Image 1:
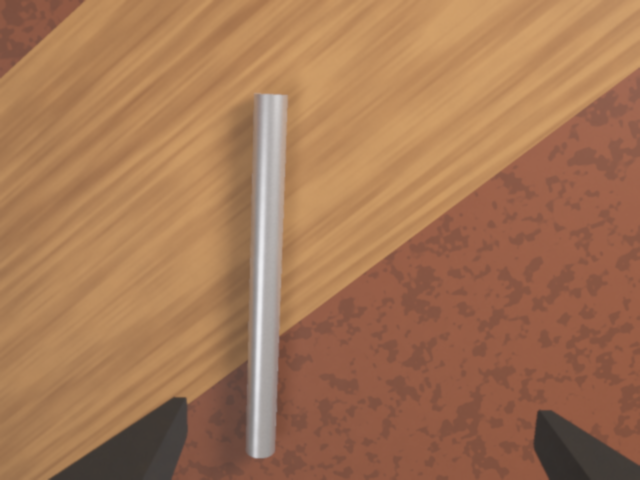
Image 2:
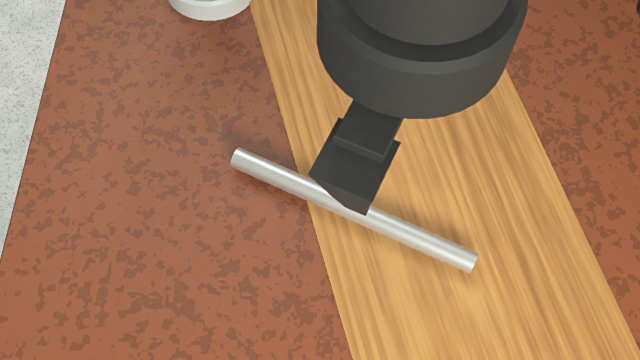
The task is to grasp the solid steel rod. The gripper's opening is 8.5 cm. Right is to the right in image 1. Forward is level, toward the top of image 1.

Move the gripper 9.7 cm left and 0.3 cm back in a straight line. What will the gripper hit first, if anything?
Nothing
